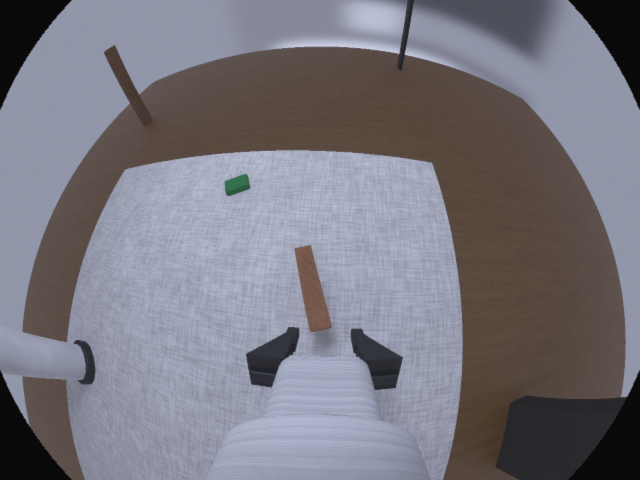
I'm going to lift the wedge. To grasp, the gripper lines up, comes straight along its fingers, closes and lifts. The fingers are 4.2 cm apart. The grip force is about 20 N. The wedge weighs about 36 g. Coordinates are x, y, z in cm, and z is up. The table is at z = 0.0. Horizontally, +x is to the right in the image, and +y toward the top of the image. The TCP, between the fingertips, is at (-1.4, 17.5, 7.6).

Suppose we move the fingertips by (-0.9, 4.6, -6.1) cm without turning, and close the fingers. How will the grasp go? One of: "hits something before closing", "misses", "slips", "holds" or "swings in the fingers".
holds

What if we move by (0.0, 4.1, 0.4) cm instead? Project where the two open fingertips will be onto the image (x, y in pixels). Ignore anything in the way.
(300, 284) and (349, 285)

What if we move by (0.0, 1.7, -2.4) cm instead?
(302, 314) and (347, 315)
